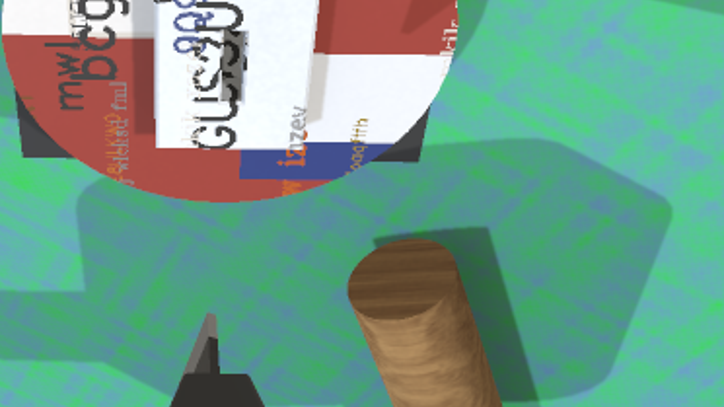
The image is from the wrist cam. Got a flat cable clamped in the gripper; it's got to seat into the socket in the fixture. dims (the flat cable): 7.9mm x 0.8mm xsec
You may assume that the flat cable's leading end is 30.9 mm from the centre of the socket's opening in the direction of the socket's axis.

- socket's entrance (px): [233, 69]
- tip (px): [197, 349]
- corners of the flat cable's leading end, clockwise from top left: [207, 312], [216, 314], [188, 384], [179, 382]
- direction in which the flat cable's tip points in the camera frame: [0.01, -0.54, 0.84]
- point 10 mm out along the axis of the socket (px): [234, 138]
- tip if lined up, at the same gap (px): [237, 306]
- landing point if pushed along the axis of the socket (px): [198, 114]
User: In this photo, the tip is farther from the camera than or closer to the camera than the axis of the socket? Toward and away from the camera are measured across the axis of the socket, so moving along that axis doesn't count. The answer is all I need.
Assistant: farther
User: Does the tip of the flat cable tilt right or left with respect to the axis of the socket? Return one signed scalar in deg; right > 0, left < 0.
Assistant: -2
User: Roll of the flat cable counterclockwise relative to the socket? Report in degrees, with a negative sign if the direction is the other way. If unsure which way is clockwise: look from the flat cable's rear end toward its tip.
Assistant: -18
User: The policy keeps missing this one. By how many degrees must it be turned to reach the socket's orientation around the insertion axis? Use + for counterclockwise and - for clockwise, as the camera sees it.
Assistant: 18°
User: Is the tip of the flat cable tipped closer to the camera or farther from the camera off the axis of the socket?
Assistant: farther
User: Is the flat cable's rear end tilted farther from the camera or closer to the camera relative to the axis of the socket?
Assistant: closer
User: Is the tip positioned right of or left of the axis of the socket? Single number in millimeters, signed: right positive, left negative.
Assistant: -3.5
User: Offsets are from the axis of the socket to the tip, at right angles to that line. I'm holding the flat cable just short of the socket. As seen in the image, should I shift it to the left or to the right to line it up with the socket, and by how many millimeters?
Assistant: To the right, 3.5 mm
